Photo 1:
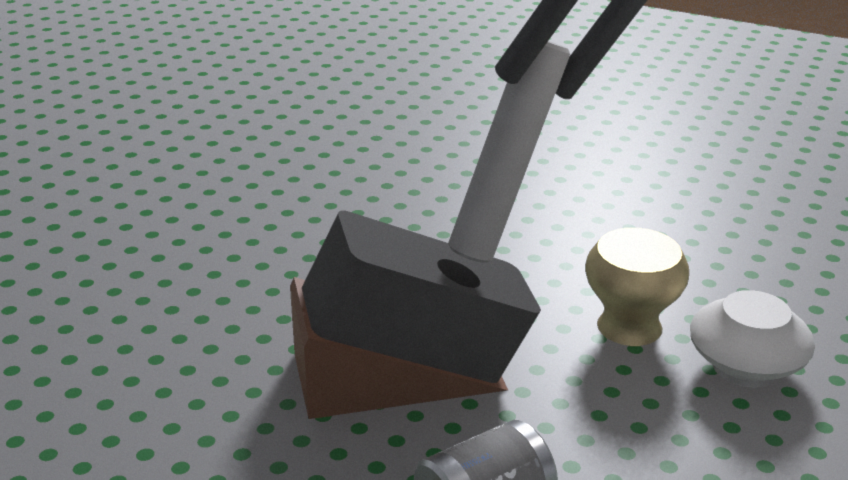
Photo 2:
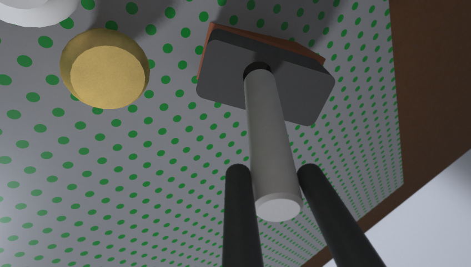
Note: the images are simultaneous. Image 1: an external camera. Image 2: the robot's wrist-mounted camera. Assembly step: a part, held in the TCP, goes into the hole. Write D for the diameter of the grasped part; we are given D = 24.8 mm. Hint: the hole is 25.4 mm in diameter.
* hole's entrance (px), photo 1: (458, 273)
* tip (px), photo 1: (469, 254)
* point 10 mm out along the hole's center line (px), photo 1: (467, 257)
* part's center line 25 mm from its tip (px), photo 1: (485, 210)
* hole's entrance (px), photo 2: (257, 76)
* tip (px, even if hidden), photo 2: (259, 81)
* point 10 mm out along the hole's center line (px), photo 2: (259, 80)
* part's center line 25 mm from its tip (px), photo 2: (262, 100)
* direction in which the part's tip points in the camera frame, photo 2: [-0.02, -0.68, 0.73]
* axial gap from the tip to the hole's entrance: 12 mm
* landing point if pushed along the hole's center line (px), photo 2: (258, 76)
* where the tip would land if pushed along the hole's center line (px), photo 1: (458, 273)

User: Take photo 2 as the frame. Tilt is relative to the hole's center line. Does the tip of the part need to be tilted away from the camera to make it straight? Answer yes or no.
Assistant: yes

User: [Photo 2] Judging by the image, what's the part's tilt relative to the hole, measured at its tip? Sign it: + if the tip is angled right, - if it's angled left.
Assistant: 3.4°
